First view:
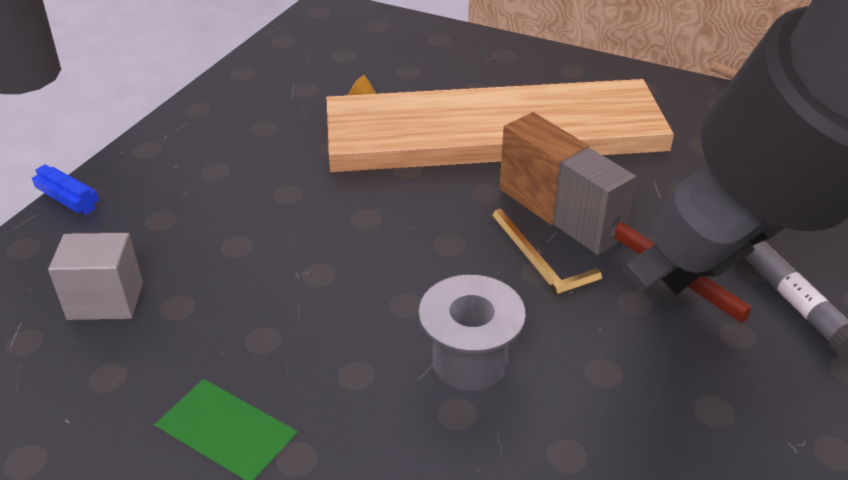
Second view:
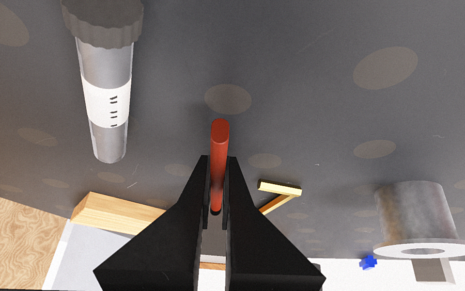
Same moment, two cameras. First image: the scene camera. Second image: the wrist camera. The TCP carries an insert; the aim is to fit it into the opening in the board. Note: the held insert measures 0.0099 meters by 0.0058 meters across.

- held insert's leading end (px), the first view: x=618, y=230
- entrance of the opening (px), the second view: x=215, y=206
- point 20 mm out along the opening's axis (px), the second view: x=216, y=194
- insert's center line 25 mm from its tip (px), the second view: x=216, y=186
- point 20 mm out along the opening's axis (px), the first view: x=647, y=246
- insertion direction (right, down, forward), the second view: [-0.07, 0.49, 0.87]
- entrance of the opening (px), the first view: x=615, y=225
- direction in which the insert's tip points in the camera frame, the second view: [-0.07, 0.49, 0.87]
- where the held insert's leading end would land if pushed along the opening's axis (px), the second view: x=216, y=203
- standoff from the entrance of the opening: 2.0 mm
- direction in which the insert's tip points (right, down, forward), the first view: [-0.63, -0.51, 0.59]
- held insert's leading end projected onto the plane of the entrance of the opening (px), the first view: x=615, y=228
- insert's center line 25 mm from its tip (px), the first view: x=658, y=256
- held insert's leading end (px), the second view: x=216, y=202
